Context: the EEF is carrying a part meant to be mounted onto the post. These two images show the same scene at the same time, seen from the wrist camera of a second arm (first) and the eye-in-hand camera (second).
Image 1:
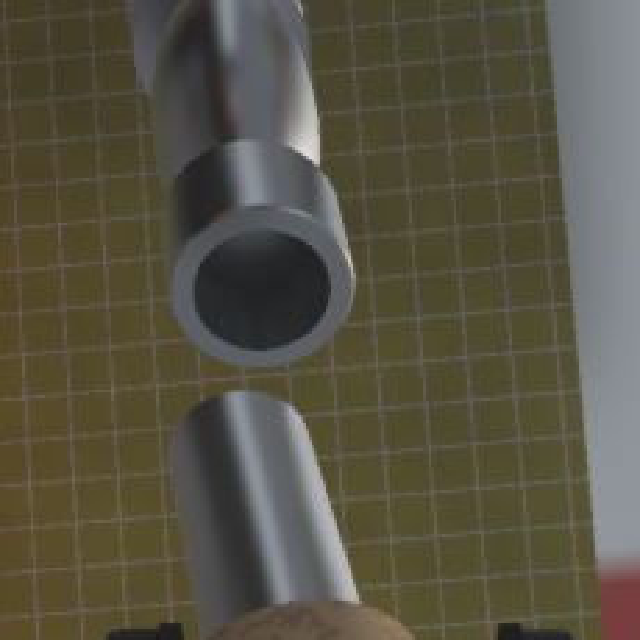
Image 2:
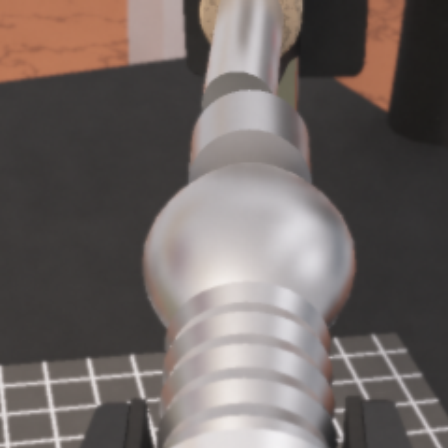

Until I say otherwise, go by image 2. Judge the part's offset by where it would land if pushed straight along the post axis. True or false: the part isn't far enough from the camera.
True
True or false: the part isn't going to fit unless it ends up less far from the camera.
False
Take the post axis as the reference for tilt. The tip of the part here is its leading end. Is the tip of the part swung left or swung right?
It's swung left.
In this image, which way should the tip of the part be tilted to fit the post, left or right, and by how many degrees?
Right, 2.9 degrees
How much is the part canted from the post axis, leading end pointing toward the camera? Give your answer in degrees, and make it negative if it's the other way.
-4.2
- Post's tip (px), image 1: (239, 452)
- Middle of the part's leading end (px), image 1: (262, 292)
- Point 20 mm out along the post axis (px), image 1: (205, 317)
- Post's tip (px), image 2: (238, 106)
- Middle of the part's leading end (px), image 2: (250, 146)
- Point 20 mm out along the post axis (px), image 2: (228, 185)
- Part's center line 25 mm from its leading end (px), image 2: (249, 253)
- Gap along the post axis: 17.8 mm
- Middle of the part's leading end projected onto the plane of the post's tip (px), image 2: (258, 76)
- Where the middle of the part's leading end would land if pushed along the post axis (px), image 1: (298, 411)
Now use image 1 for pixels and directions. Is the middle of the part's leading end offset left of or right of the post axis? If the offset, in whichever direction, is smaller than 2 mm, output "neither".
Right
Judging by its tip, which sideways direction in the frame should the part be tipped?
Right
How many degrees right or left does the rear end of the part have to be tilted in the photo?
4.3° left.
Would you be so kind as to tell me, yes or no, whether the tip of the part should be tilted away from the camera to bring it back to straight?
No
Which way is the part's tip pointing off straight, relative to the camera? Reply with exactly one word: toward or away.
away
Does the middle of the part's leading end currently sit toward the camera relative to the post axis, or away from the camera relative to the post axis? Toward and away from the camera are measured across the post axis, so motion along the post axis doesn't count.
Toward
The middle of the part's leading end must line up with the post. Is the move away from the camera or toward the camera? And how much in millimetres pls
2.3 mm away
